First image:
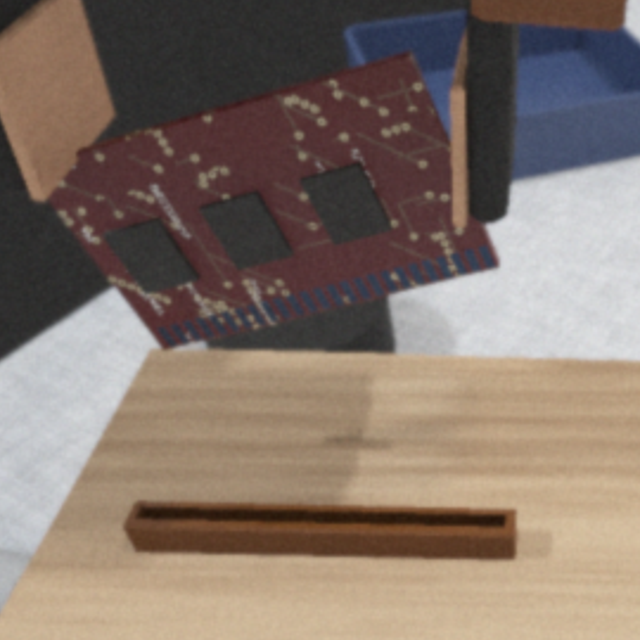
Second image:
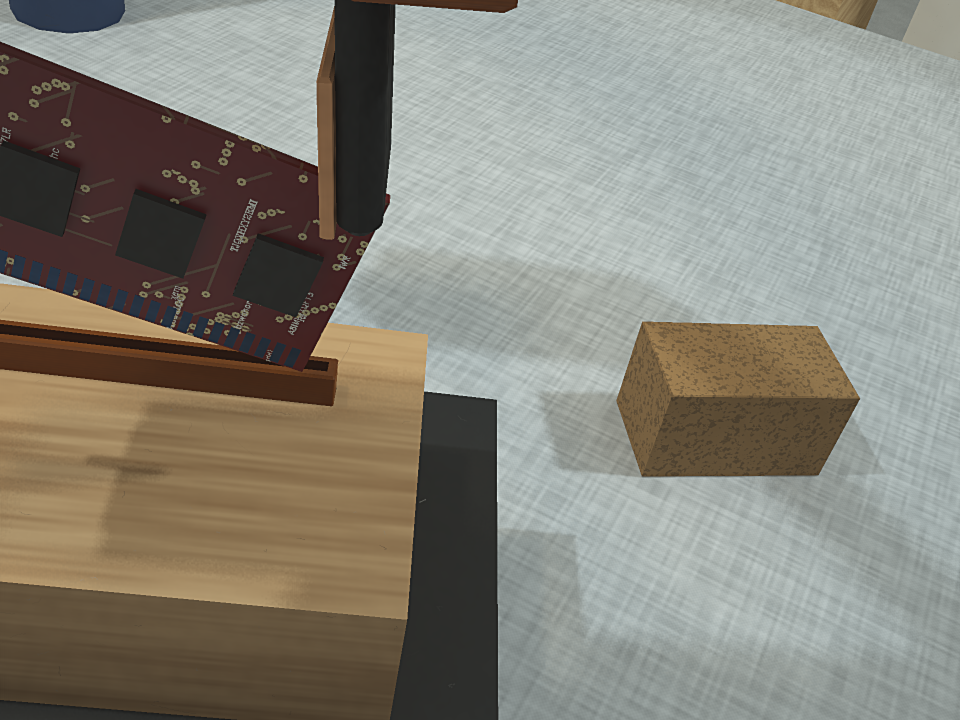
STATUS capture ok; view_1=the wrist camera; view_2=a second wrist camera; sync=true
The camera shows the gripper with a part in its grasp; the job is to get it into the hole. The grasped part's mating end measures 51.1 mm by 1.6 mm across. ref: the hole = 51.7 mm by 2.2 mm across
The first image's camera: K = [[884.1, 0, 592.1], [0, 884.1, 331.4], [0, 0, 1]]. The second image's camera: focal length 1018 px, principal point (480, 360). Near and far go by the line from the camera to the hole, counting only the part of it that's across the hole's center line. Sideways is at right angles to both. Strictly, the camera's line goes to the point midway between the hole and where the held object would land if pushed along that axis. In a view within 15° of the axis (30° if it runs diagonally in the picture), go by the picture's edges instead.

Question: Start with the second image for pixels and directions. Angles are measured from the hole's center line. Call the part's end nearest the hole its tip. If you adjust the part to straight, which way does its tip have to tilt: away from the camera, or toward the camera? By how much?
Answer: Toward the camera, 9 degrees
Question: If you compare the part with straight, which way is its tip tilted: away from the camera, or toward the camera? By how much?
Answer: Away from the camera, 9 degrees
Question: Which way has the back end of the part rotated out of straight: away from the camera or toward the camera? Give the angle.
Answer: Toward the camera, 9°
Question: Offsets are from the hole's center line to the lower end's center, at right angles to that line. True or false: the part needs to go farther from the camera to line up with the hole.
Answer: True
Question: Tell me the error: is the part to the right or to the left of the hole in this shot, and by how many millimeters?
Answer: To the left, 6 millimeters
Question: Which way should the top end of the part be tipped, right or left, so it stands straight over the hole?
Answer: It should be tipped left.
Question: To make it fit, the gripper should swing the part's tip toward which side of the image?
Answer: Right
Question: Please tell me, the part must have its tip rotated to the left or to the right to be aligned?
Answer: To the right.
